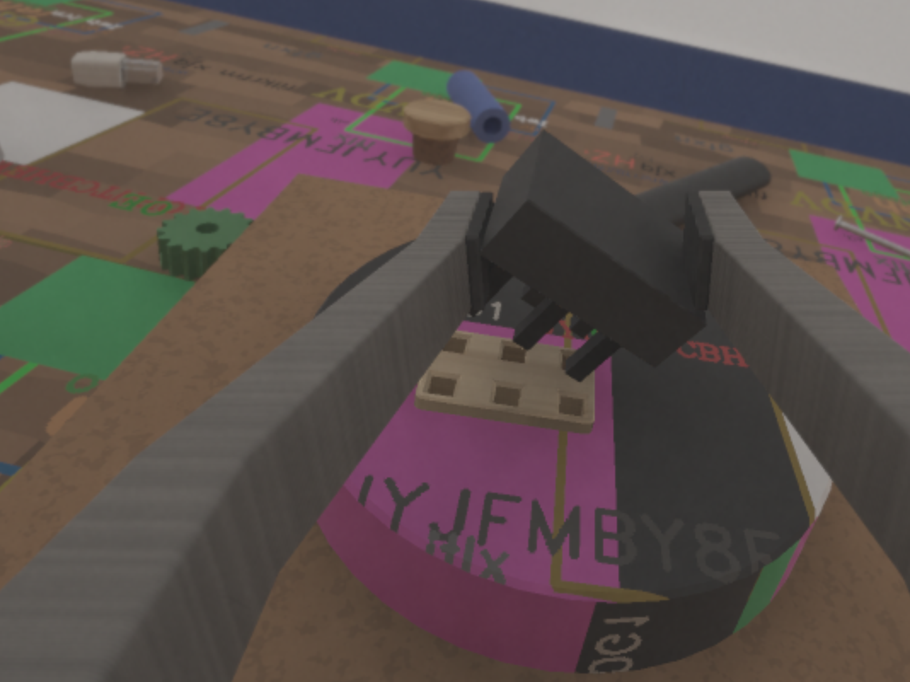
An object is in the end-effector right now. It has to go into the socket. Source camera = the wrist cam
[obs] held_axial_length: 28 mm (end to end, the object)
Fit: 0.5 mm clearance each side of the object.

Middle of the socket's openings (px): (511, 371)
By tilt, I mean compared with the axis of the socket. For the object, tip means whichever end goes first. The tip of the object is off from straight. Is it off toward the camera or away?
away
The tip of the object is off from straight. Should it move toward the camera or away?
toward
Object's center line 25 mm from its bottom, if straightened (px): (546, 202)
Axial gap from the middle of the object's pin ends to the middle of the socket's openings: 10 mm
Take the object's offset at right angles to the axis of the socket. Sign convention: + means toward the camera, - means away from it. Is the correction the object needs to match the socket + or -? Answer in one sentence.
The correction is +.
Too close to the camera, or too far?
Too far.
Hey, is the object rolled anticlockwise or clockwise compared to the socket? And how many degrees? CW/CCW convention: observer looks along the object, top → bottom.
0°
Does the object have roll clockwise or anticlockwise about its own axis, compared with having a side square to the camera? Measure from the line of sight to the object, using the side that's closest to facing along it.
Anticlockwise
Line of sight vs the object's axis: 54°
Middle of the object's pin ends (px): (525, 317)
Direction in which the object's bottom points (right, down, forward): [-0.62, 0.65, 0.44]
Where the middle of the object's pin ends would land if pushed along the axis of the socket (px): (518, 357)
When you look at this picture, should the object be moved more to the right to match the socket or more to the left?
left
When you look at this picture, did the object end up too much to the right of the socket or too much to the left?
right
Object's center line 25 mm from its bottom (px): (609, 234)
